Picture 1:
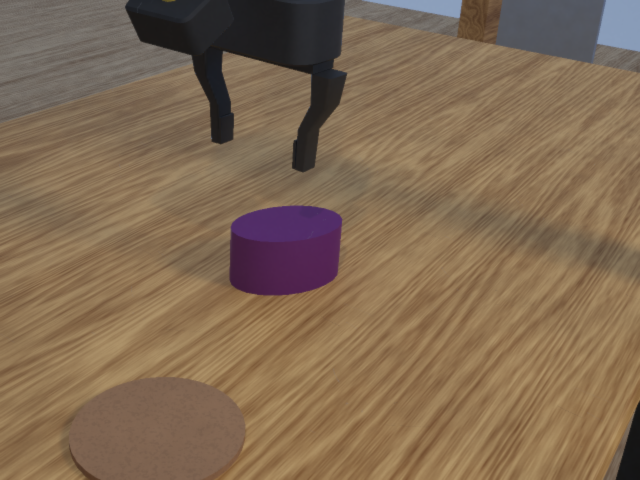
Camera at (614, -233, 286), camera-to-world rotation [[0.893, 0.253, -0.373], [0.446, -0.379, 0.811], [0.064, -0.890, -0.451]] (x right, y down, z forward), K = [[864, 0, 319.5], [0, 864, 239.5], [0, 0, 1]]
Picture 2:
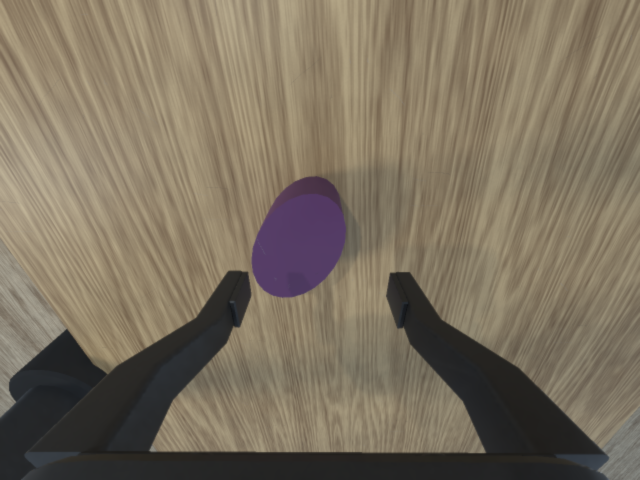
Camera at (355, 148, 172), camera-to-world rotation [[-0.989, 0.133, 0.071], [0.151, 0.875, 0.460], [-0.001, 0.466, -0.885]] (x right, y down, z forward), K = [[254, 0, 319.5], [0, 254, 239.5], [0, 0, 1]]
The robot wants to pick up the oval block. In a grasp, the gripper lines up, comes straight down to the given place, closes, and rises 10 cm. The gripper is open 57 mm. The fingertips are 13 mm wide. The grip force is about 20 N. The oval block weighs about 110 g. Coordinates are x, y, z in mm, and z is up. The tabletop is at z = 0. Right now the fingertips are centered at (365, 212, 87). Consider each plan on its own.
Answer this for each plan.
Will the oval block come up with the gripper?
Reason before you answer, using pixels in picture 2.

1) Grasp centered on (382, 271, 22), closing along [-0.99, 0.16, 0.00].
Open fingertips: (271, 294) and (346, 294)
Their height above the table: 22 mm
Way in: clear.
Between the pads: nothing. They close 5 mm to the side of it.
Answer: No.

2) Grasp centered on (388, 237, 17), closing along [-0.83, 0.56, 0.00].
Open fingertips: (254, 239) and (328, 269)
Their height above the table: 17 mm
Way in: clear.
The fingers overlap it by 22 mm from their tips.
Width at the pads: 48 mm
Once gripped, the pads press on it about 15° from head-on.
Weight: about 110 g
Center of mass: (299, 236), 16 mm horizontally from the middle of where it's gripped
The pads can hold that.
Answer: Yes.

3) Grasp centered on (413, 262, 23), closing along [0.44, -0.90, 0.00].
Open fingertips: (238, 264) and (288, 315)
Their height above the table: 23 mm
Way in: clear.
Between the pads: nothing. They close 5 mm to the side of it.
Answer: No.

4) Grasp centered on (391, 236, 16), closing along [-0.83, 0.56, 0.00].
Open fingertips: (250, 238) and (324, 267)
Their height above the table: 16 mm
Way in: clear.
The fingers overlap it by 23 mm from their tips.
Width at the pads: 48 mm
Once gripped, the pads press on it about 10° from head-on.
Weight: about 110 g
Center of mass: (299, 236), 17 mm horizontally from the middle of where it's gripped
The pads can hold that.
Answer: Yes.

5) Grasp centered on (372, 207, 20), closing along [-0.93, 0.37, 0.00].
Open fingertips: (262, 205) and (349, 223)
Their height above the table: 20 mm
Way in: clear.
The fingers overlap it by 19 mm from their tips.
Width at the pads: 49 mm
Once gripped, the pads press on it about 10° from head-on.
Weight: about 110 g
Center of mass: (299, 236), 17 mm horizontally from the middle of where it's gripped
The pads can hold that.
Answer: Yes.
